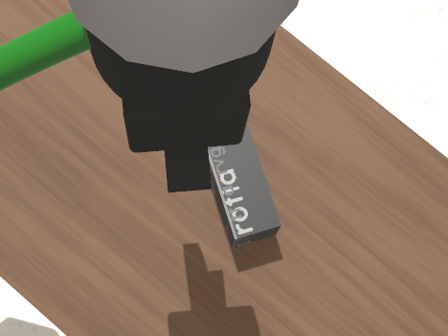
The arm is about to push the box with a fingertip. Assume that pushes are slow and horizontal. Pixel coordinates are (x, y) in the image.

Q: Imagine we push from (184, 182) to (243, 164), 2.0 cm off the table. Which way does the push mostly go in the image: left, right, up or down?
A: right

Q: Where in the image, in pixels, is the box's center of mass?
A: (239, 186)

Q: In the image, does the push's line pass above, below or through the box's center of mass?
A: Above it

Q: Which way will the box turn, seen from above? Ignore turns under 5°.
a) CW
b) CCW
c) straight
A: a
